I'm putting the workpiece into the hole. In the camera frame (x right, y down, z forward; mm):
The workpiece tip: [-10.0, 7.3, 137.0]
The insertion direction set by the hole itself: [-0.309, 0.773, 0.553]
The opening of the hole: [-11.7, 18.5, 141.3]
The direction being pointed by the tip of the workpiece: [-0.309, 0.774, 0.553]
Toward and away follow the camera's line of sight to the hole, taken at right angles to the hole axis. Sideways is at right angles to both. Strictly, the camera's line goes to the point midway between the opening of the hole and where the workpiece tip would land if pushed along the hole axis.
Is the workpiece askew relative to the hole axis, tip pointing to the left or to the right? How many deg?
0°

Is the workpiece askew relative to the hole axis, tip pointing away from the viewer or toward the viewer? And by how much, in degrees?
0°

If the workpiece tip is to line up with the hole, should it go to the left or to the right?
Right

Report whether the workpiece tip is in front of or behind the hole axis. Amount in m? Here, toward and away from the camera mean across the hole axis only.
0.0026 m behind
